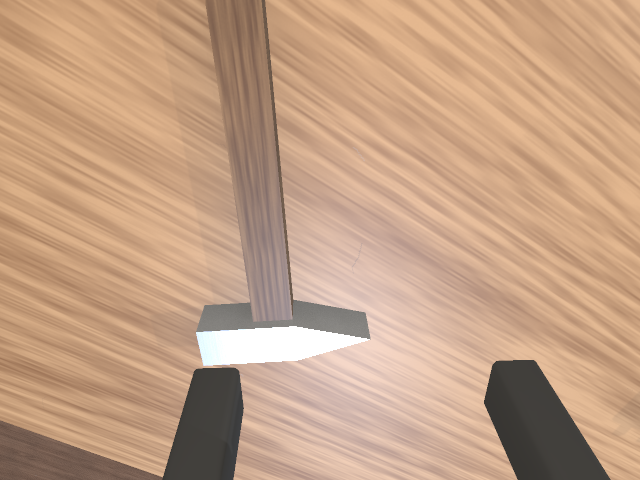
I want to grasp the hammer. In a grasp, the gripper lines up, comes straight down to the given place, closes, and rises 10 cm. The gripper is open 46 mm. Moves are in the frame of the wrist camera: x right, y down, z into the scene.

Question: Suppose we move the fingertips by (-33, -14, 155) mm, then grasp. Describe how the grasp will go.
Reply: It's held firmly, and lifts cleanly.

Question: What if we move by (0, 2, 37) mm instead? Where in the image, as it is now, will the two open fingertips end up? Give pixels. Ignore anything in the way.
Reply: (265, 349) and (436, 345)

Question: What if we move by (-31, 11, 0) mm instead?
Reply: (77, 444) and (322, 437)

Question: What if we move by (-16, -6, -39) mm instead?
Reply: (12, 452) and (464, 438)

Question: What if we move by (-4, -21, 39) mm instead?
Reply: (254, 263) and (420, 260)

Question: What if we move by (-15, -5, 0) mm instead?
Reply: (162, 361) and (407, 355)

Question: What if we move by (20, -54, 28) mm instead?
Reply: (340, 133) and (523, 130)
